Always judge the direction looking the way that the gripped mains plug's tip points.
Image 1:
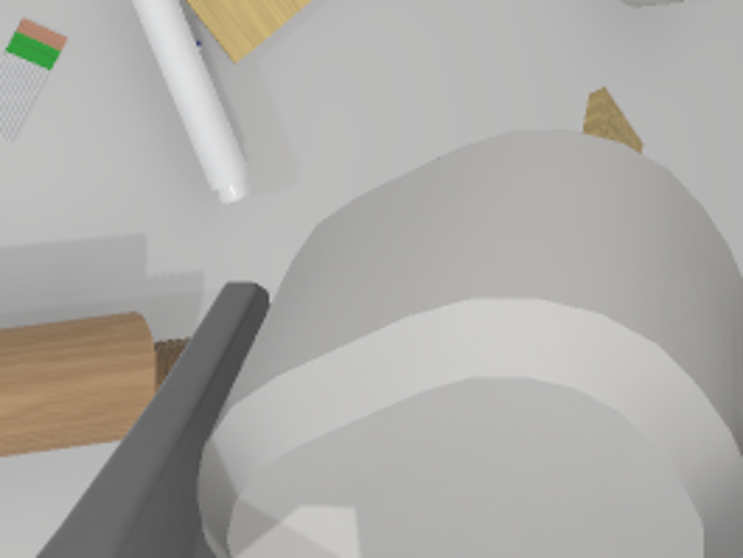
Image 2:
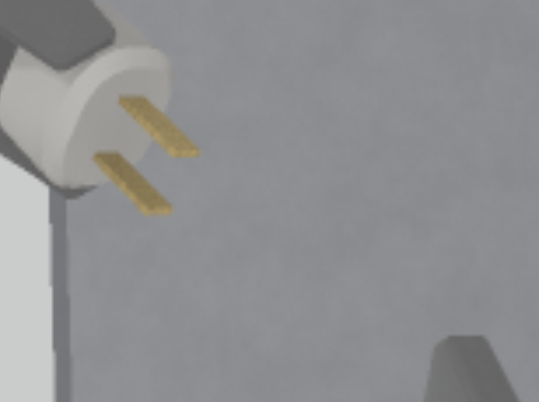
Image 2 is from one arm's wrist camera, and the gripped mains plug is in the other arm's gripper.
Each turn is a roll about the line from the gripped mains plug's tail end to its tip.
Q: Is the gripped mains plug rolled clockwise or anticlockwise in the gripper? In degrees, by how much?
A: anticlockwise, 31°

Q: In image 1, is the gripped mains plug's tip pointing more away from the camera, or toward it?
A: away
